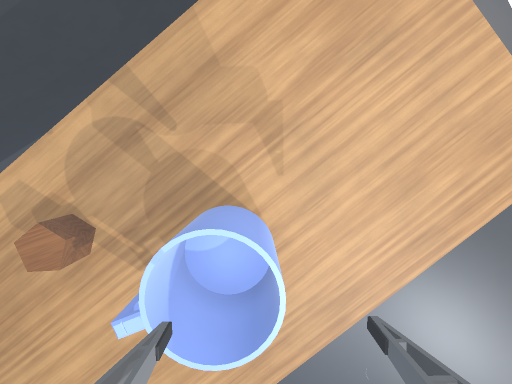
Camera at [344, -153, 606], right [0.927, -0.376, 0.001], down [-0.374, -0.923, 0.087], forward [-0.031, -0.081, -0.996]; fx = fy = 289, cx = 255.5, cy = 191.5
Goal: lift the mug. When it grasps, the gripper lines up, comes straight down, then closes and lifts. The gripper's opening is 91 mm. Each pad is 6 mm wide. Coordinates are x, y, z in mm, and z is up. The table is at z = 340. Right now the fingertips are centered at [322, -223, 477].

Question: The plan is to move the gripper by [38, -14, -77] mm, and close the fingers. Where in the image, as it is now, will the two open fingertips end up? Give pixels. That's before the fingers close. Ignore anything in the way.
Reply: [258, 267] and [382, 264]

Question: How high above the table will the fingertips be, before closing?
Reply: 60 mm

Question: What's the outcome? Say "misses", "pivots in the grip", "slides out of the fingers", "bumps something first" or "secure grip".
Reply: secure grip

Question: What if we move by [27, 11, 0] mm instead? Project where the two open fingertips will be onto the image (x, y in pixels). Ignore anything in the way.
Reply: [216, 286] and [413, 280]

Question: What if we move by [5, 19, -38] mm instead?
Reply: [185, 261] and [338, 257]

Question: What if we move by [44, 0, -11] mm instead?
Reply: [259, 283] and [440, 278]

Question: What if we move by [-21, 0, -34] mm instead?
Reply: [156, 308] and [311, 304]
